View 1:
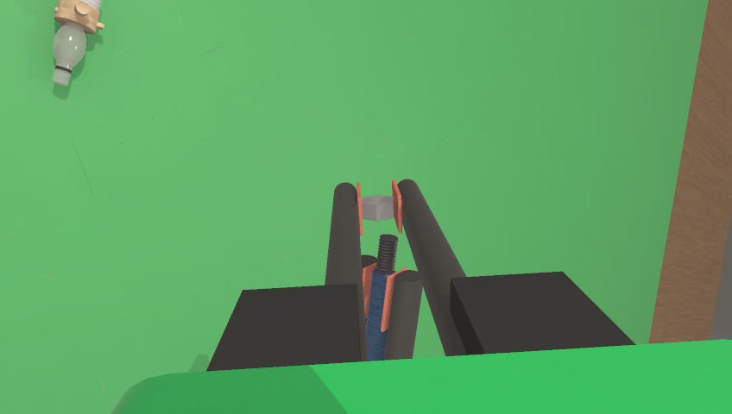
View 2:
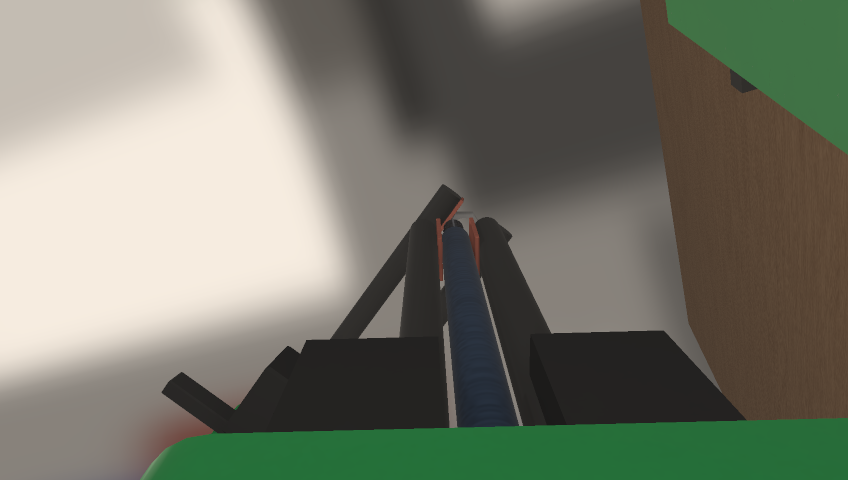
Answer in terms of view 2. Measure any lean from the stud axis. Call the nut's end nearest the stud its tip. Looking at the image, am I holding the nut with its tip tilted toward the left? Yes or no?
Yes

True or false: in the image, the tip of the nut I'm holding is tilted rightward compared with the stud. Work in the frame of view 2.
False

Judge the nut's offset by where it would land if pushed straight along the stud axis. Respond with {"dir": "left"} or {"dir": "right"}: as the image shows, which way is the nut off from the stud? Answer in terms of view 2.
{"dir": "right"}

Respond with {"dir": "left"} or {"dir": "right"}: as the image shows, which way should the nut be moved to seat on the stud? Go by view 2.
{"dir": "left"}

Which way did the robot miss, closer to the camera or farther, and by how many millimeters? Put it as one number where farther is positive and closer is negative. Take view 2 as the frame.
+2.7 mm

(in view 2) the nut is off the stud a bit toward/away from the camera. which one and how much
away, 2.7 mm

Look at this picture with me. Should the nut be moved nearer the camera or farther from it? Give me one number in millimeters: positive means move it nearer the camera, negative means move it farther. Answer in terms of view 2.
+2.7 mm

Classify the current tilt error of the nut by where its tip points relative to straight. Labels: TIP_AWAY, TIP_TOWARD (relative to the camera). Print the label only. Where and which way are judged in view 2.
TIP_TOWARD

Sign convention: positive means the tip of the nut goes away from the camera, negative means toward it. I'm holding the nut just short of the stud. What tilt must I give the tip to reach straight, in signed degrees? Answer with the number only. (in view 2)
8
